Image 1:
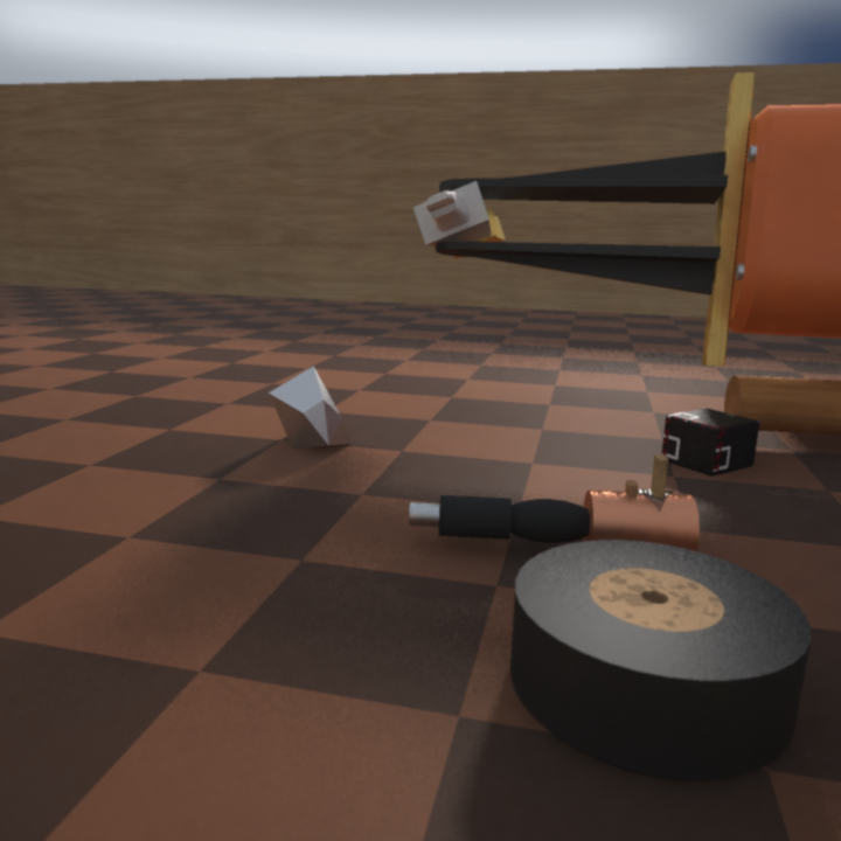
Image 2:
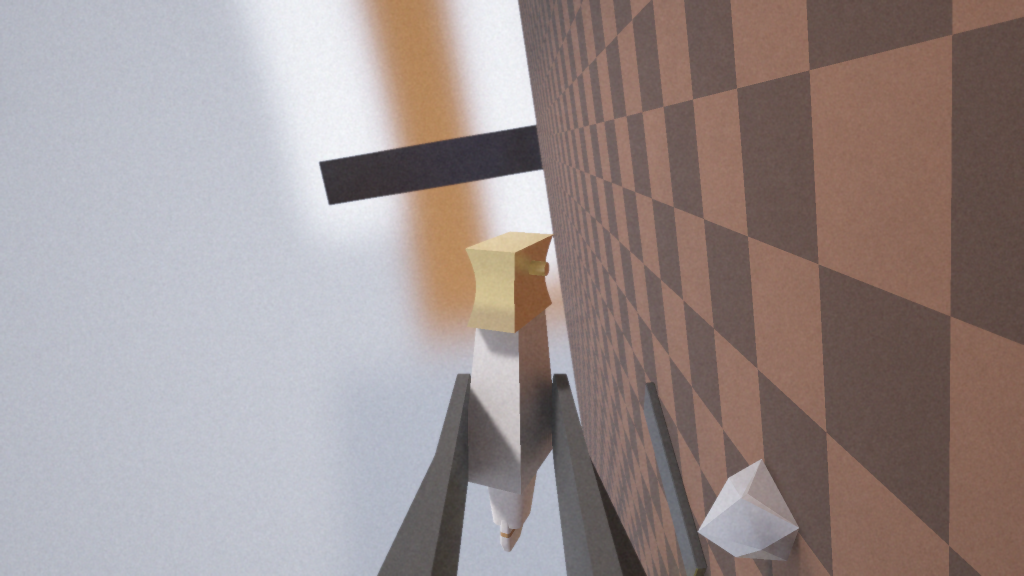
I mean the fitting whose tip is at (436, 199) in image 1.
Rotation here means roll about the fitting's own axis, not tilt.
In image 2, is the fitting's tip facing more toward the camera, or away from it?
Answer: Away
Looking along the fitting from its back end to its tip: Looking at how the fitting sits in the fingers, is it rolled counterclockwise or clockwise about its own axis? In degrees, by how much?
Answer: 23° clockwise
